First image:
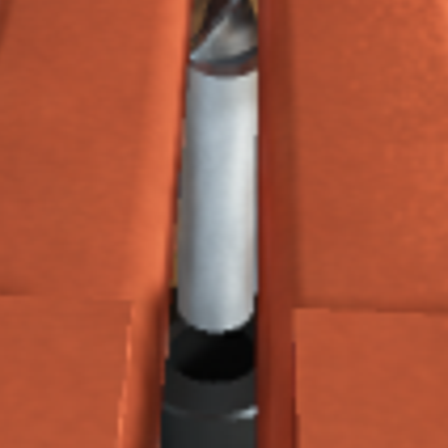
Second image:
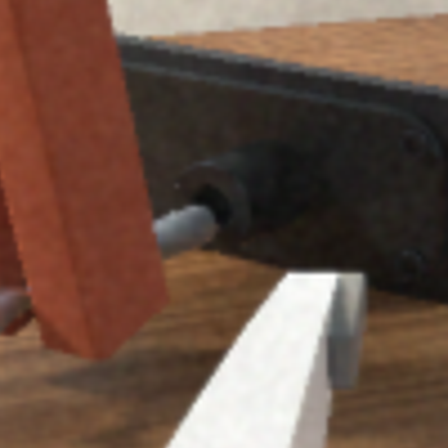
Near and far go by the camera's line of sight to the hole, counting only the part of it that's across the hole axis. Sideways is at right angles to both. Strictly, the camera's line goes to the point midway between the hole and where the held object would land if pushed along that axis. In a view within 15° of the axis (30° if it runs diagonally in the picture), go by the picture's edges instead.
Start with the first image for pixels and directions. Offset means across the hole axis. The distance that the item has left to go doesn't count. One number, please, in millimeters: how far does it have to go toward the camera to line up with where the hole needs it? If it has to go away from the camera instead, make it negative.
+1.9 mm
